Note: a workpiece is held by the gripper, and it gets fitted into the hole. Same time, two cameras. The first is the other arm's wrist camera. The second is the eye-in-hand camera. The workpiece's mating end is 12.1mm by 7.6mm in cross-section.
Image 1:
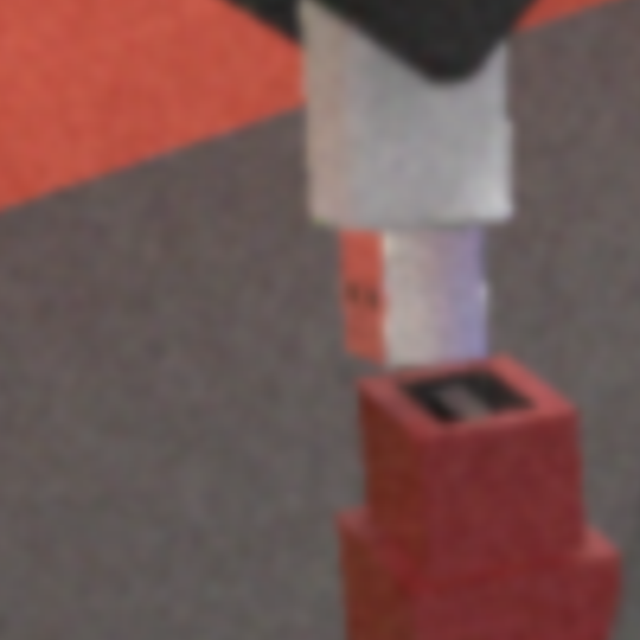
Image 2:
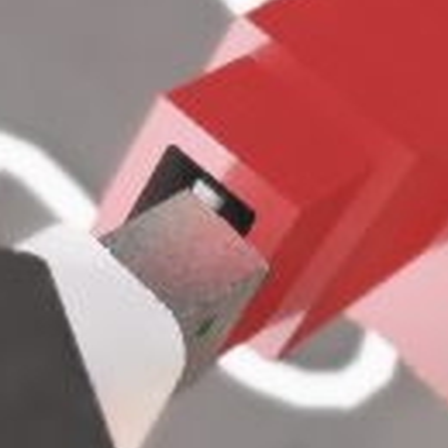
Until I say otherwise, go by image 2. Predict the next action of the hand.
Tilt the workpiece's back end 9 degrees toward the viewer, pivoting on its tip. Shift the workpiece 3.2 mm toward the top of the picture and 3.1 mm away from the viewer. Then push it straight in.
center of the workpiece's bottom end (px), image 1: (415, 356)
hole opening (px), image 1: (464, 394)
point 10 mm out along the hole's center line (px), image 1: (455, 270)
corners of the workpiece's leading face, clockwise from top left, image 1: (344, 352), (440, 344), (489, 361), (388, 370)
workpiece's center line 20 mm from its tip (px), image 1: (404, 94)
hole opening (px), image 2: (172, 246)
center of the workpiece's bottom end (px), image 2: (196, 286)
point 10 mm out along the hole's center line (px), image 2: (92, 294)
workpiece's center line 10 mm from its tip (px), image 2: (95, 346)
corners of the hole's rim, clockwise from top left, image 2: (170, 140), (259, 215), (175, 345), (93, 274)
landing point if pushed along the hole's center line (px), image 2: (228, 266)
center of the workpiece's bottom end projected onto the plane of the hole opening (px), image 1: (419, 409)
